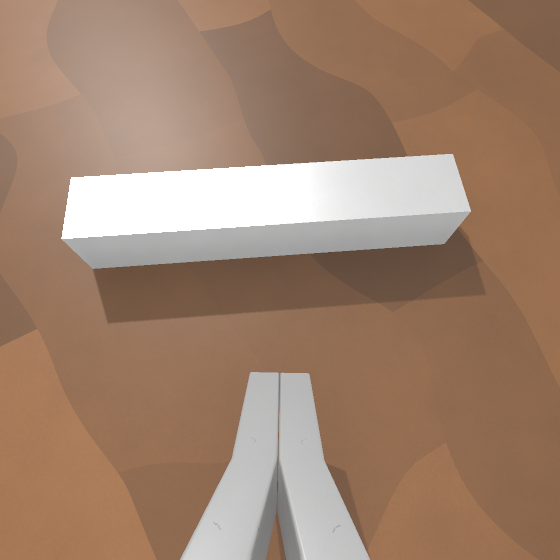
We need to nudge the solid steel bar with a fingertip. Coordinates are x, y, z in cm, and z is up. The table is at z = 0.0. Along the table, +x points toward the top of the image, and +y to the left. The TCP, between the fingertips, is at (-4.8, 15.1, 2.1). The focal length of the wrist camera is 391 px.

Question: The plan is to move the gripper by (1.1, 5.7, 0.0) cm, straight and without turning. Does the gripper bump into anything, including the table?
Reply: No.

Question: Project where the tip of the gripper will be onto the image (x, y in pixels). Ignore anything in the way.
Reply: (106, 363)
